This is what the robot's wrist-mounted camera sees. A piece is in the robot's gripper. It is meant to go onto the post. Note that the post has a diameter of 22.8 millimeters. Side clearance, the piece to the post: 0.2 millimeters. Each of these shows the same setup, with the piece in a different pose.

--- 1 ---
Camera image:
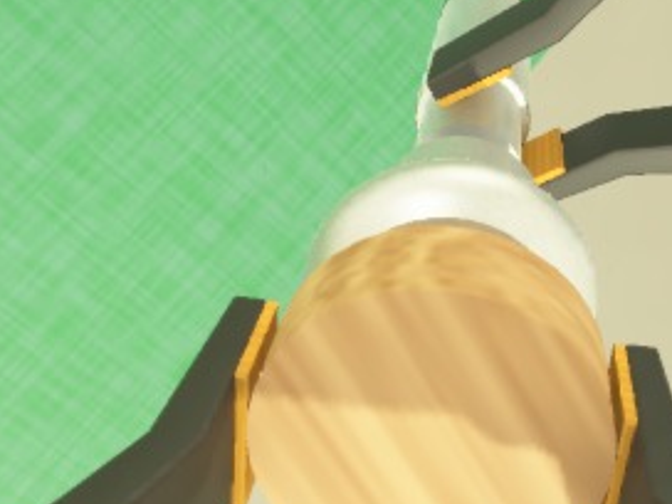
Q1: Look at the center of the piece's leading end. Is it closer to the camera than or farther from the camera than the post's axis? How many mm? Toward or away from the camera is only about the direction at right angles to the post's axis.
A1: 0.0 mm
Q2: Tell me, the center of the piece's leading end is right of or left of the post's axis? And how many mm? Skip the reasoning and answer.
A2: 0.0 mm
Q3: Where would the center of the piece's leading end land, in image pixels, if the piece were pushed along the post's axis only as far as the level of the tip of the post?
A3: (465, 175)

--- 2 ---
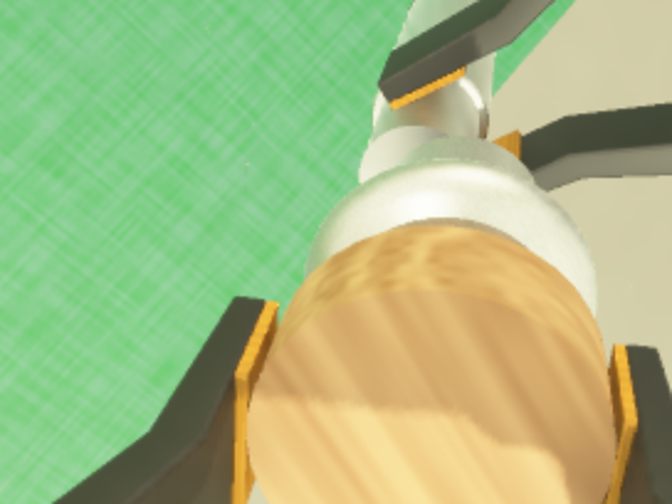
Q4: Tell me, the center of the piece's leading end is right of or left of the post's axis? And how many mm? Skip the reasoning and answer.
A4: 9.6 mm right
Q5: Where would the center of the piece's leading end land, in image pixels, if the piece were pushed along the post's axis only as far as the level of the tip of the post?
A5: (464, 183)
